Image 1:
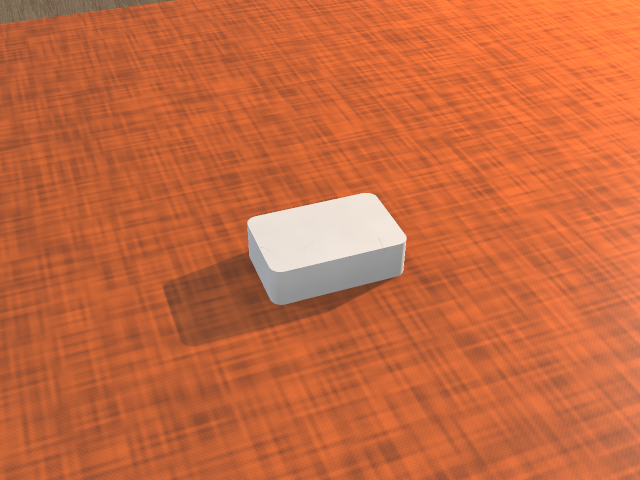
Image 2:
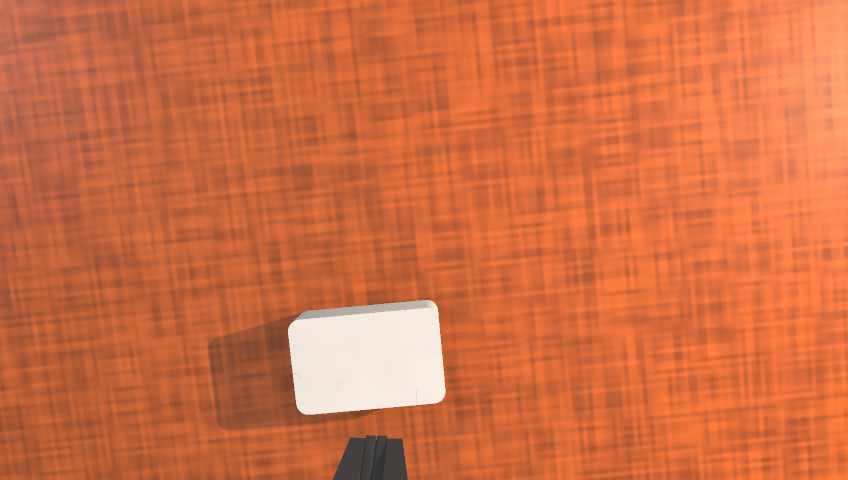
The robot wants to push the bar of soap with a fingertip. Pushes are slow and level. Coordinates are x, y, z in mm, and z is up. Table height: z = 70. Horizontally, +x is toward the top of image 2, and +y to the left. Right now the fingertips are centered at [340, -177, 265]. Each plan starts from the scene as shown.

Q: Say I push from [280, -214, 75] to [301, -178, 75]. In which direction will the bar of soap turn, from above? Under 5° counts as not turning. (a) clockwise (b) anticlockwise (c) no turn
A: c

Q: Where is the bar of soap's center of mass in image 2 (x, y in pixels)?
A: [369, 355]

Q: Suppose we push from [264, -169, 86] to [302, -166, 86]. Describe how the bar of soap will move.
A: It slides, and turns counterclockwise by about 10° (seen from above).

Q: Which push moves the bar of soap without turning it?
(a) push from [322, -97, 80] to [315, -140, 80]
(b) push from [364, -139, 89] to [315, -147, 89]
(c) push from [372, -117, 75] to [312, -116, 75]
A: (a)
